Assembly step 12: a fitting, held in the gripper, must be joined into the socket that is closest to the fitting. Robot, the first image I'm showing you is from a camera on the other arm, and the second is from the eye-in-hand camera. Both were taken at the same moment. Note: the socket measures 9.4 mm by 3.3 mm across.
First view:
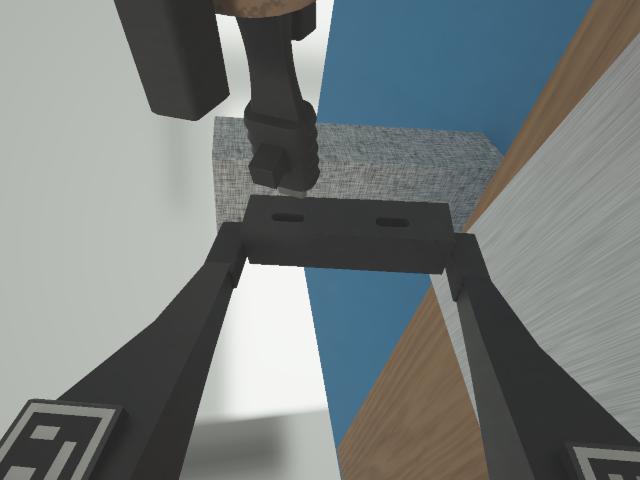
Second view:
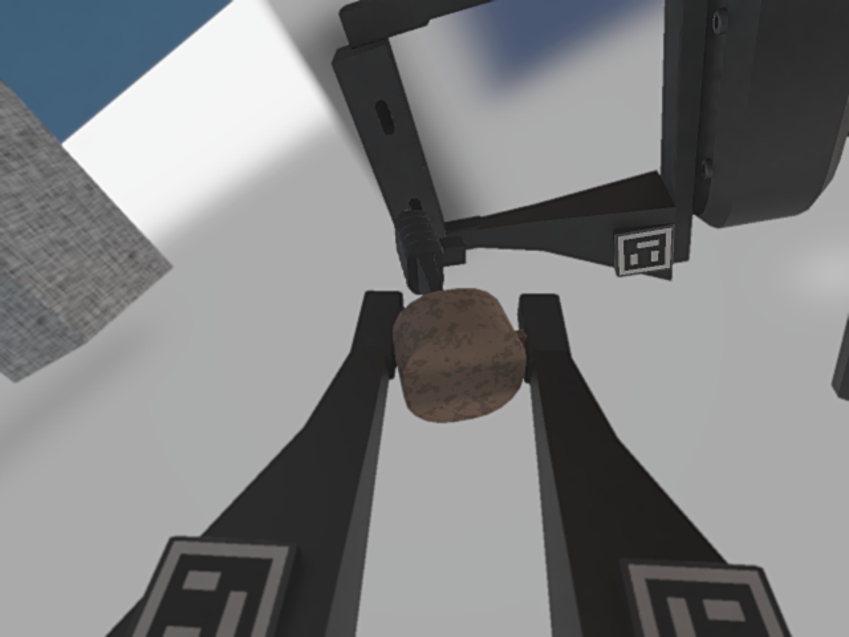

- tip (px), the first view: (292, 192)
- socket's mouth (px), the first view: (288, 216)
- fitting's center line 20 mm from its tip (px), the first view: (283, 138)
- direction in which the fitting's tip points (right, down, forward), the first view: [0.03, 0.50, 0.86]
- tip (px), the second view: (408, 222)
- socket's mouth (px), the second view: (417, 212)
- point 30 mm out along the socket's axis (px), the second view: (420, 267)
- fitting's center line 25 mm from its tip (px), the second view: (423, 266)
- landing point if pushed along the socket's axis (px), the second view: (407, 210)
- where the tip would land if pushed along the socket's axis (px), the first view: (294, 210)

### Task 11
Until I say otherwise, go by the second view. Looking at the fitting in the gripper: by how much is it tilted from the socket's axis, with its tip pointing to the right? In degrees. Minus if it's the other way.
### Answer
-9

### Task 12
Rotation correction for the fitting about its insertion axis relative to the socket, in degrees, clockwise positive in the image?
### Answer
-15

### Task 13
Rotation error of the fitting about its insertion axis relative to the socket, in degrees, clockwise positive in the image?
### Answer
+15

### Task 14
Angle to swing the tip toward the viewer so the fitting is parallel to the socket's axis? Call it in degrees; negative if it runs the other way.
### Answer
2

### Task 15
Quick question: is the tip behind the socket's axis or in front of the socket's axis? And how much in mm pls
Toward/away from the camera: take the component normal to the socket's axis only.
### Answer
1 mm in front
